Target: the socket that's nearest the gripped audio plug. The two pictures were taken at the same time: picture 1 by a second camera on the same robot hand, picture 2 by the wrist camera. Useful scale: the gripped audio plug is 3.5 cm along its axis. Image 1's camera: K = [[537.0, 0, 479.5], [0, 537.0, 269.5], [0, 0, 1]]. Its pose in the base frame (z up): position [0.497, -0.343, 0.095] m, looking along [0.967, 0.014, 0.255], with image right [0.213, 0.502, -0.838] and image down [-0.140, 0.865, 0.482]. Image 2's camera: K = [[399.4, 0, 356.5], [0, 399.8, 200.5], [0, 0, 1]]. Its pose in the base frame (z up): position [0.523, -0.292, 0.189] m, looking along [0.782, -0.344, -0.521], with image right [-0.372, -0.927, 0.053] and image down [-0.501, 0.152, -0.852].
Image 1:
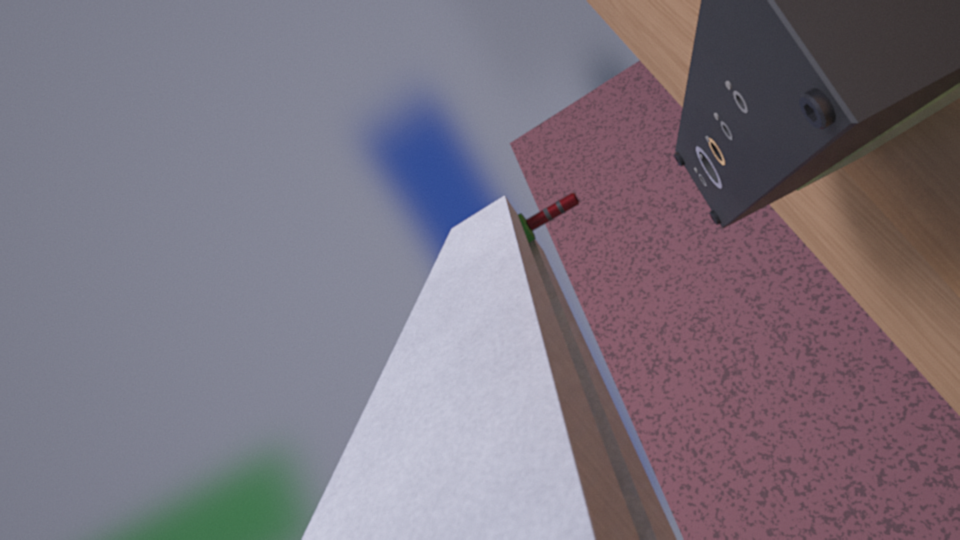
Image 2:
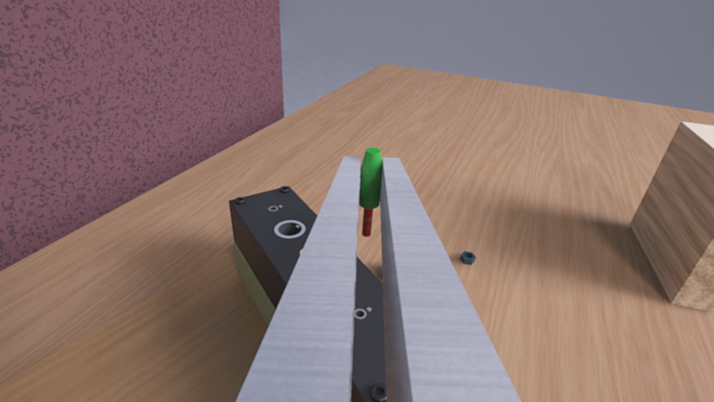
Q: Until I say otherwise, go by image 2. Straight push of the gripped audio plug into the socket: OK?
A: Yes. It's lined up and straight, so guide it straight in.
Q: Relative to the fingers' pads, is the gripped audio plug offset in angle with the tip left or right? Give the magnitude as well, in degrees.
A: 1.7° left
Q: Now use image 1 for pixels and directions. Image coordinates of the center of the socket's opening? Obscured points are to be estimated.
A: (740, 101)
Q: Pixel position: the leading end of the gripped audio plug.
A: (577, 197)
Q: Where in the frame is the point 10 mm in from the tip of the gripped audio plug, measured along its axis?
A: (541, 217)
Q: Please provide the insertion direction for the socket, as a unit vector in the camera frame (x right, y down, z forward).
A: [0.84, -0.48, -0.25]
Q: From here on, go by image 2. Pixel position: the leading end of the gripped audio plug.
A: (366, 235)
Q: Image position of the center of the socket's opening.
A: (360, 313)
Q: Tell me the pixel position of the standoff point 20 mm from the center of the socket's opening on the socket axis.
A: (362, 278)
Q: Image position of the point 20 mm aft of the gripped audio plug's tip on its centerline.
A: (370, 188)
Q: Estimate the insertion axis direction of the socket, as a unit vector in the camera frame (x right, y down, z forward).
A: [-0.05, 0.85, 0.52]
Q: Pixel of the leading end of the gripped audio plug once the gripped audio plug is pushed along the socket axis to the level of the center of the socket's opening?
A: (359, 313)
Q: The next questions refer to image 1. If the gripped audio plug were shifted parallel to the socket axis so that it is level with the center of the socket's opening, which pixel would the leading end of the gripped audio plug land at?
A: (740, 102)
